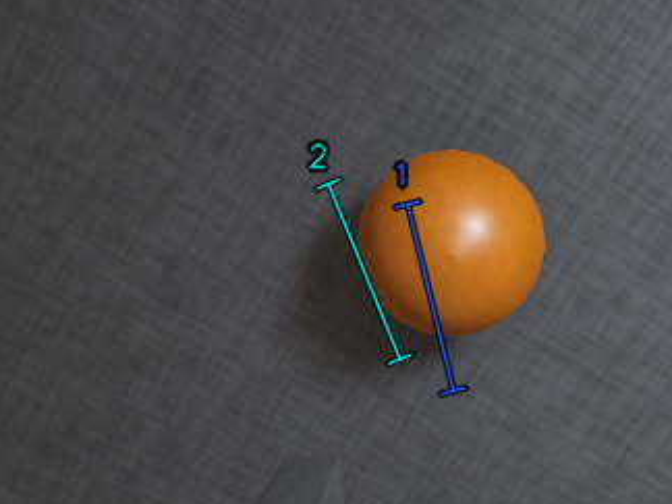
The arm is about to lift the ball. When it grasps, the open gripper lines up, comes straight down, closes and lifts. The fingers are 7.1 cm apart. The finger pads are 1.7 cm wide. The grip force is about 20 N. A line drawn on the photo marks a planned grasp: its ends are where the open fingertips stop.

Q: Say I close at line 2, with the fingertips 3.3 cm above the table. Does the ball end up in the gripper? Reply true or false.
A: false
